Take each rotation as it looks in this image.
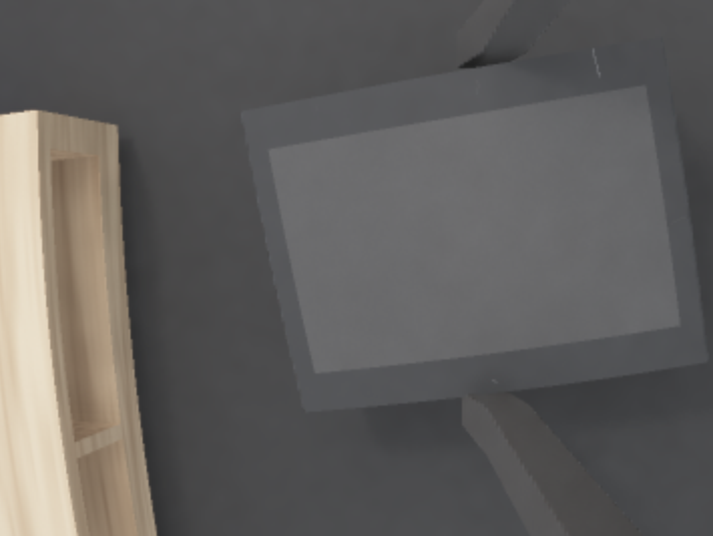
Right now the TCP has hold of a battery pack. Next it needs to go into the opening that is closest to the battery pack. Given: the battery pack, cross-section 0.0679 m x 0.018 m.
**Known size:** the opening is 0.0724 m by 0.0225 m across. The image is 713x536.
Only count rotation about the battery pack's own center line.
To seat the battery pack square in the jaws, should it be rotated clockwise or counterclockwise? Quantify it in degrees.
10 degrees clockwise
